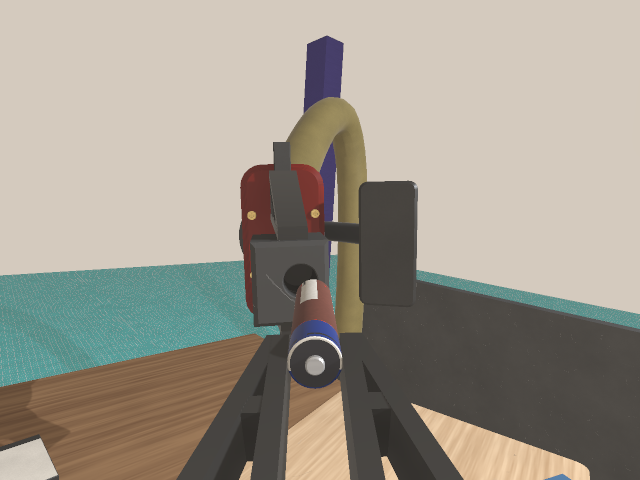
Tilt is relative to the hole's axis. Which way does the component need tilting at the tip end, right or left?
Left
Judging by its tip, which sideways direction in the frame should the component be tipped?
Left
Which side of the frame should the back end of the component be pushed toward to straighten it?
Right
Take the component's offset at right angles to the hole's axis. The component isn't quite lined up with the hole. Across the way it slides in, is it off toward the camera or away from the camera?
away
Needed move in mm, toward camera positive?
2 mm
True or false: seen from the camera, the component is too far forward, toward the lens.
False
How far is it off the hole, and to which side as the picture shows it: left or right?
2 mm to the right
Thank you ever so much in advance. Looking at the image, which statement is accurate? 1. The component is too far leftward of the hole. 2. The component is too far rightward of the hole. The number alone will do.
2
